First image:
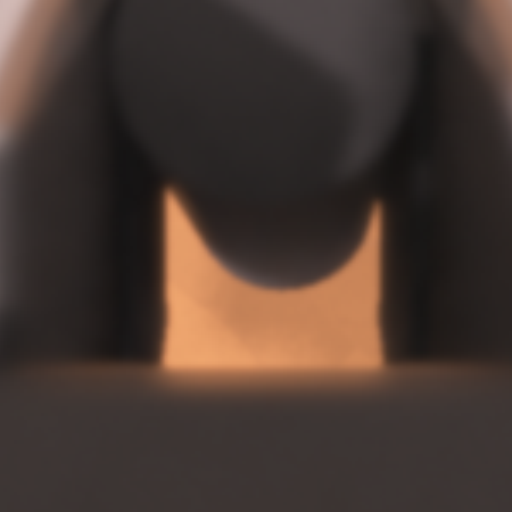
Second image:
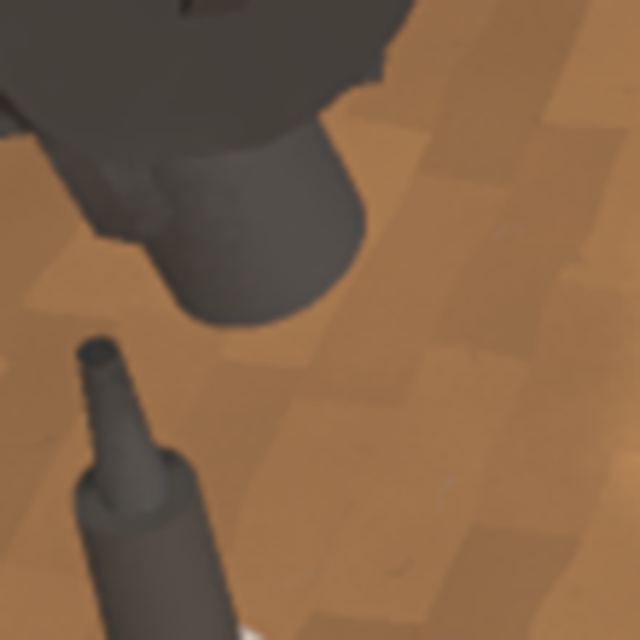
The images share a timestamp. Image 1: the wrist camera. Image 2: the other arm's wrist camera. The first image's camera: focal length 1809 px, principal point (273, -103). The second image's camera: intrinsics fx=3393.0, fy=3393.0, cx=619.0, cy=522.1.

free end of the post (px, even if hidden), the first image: (275, 27)
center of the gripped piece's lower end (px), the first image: (282, 197)
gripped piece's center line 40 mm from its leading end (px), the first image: (267, 82)
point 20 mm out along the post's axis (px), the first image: (257, 35)
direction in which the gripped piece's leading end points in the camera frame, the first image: [0.02, 0.28, 0.96]
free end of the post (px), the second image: (97, 350)
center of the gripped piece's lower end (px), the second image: (268, 249)
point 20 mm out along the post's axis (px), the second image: (19, 57)
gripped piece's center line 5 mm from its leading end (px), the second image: (233, 188)
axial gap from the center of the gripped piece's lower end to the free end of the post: 1 mm
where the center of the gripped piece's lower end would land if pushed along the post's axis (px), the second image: (272, 268)
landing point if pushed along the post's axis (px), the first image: (283, 195)
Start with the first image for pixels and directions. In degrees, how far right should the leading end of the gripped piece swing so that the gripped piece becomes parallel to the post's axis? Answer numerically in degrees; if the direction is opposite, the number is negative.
1
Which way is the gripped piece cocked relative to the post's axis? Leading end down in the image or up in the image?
down
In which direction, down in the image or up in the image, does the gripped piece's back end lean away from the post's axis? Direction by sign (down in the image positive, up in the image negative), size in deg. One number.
-13
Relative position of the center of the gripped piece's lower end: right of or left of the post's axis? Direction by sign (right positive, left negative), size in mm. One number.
1
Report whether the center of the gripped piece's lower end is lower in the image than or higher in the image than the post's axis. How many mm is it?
lower, 11 mm
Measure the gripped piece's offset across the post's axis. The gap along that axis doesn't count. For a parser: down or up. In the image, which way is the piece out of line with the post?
down
